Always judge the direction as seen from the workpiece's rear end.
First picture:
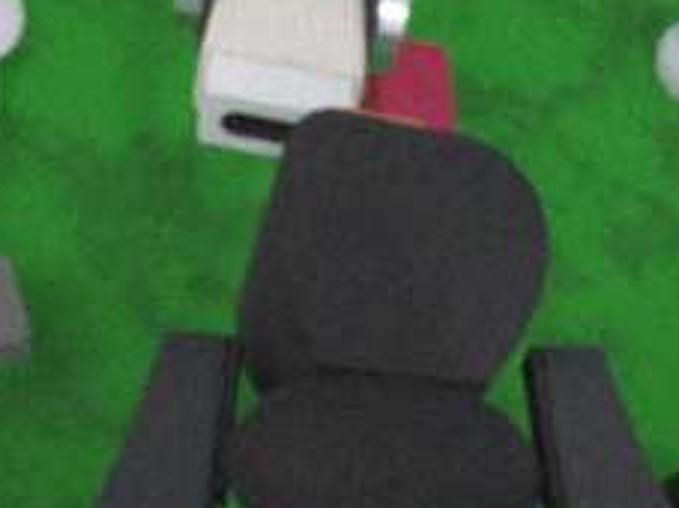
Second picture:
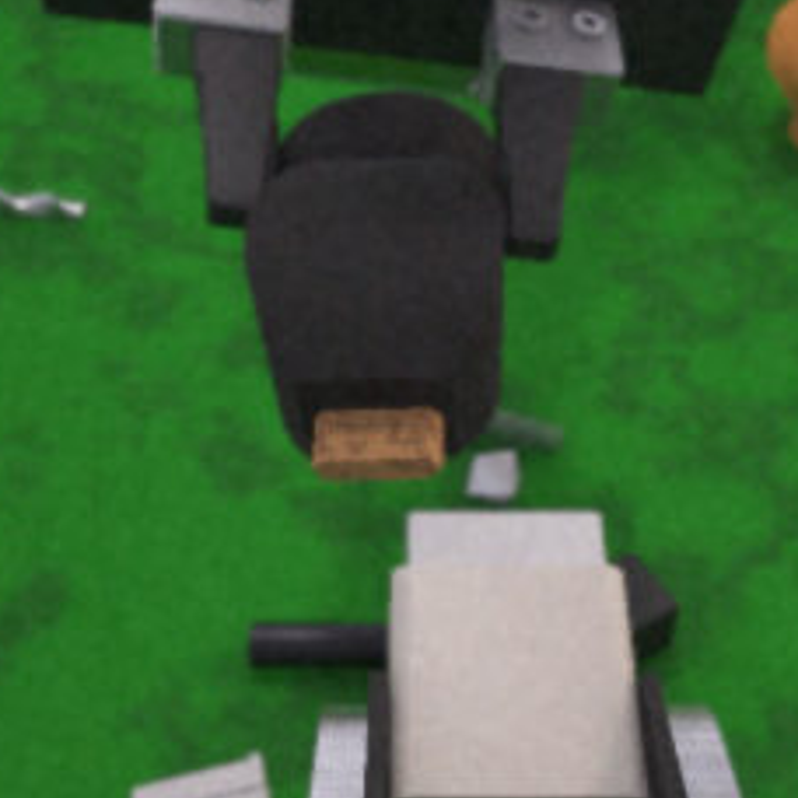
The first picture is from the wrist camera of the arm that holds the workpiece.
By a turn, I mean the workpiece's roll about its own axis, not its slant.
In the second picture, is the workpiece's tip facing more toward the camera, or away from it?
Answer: Toward
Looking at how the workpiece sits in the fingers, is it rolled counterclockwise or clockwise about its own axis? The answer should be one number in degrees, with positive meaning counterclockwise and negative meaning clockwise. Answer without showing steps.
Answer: -11
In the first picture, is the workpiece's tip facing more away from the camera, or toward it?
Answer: Away
